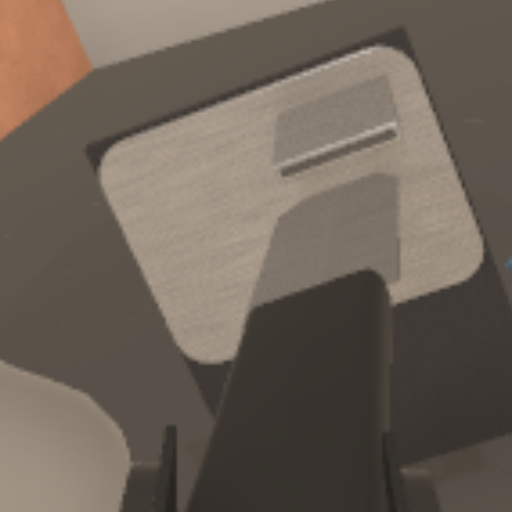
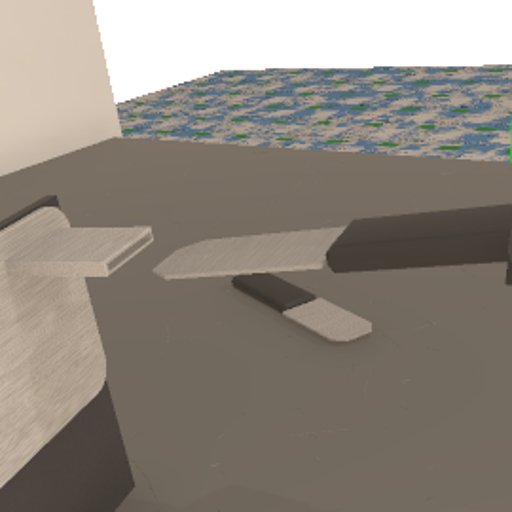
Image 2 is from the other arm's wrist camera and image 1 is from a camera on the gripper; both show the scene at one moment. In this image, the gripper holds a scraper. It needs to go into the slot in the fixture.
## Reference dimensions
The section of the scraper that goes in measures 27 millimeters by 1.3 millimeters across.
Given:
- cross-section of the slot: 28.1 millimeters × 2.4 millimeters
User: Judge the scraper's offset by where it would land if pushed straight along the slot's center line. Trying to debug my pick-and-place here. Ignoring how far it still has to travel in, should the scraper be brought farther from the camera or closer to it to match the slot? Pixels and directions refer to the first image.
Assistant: Closer

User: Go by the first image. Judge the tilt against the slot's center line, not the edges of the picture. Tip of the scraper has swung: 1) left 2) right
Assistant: 2

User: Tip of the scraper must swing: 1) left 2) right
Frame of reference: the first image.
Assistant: 1

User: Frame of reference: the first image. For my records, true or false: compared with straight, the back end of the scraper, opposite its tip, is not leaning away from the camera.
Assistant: True

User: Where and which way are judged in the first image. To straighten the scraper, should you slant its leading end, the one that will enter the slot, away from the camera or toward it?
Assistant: toward

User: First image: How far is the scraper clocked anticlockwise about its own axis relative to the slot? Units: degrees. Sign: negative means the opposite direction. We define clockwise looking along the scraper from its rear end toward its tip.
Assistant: 2
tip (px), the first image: (339, 186)
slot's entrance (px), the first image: (337, 153)
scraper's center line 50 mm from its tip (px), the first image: (322, 283)
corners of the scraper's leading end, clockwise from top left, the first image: (306, 197), (372, 173), (373, 175), (307, 200)
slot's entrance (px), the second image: (130, 250)
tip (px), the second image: (164, 260)
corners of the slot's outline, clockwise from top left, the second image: (107, 264), (150, 231), (151, 238), (109, 271)
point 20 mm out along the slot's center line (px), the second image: (186, 250)
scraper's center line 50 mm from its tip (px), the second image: (312, 248)
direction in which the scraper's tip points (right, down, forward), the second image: [-0.88, -0.05, 0.48]
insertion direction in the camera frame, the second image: [-0.92, -0.10, 0.39]
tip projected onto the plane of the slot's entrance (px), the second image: (131, 260)
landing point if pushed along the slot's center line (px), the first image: (338, 165)

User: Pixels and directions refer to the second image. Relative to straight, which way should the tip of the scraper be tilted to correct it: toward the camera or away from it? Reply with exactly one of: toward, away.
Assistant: toward

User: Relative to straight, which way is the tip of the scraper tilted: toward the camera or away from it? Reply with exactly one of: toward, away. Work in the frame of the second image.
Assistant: away

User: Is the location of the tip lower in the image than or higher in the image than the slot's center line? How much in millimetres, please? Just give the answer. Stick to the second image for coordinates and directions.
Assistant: lower, 3.0 mm

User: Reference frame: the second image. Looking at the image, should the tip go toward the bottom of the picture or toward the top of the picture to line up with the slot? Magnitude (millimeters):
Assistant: up, 3.0 mm
